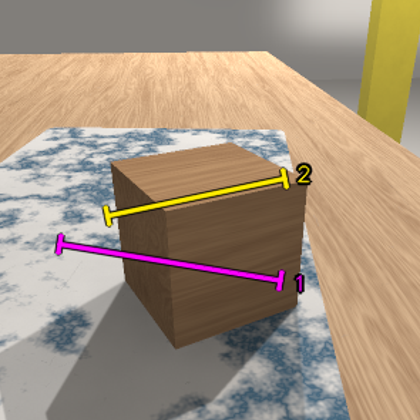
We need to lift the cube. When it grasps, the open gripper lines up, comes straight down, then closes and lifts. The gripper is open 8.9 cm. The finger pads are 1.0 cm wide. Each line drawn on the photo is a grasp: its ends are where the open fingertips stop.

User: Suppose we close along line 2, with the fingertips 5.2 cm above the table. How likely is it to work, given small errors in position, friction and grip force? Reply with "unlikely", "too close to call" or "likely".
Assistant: likely
